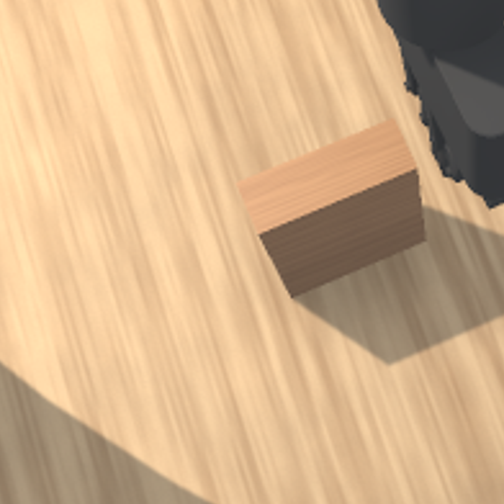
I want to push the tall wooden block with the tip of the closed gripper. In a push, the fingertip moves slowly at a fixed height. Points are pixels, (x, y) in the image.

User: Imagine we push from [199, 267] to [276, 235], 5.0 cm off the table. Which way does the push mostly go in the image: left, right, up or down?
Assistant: right

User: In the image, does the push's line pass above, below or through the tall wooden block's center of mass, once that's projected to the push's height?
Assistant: Through it

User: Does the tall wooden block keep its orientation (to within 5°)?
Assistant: Yes
